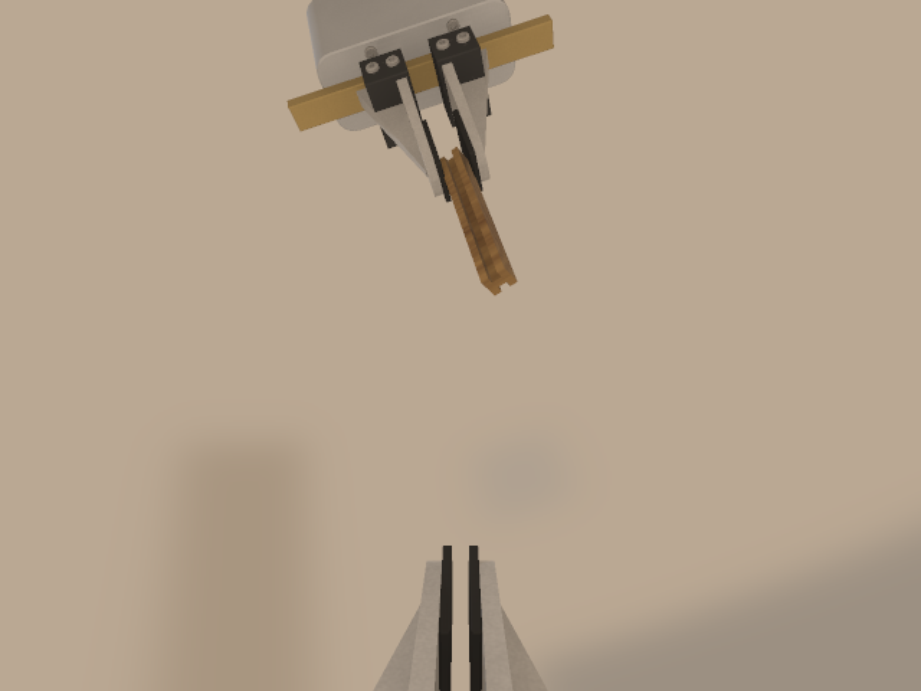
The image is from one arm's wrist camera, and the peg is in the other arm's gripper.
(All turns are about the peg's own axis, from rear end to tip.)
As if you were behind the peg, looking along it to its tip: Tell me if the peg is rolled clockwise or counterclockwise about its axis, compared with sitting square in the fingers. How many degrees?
clockwise, 22°
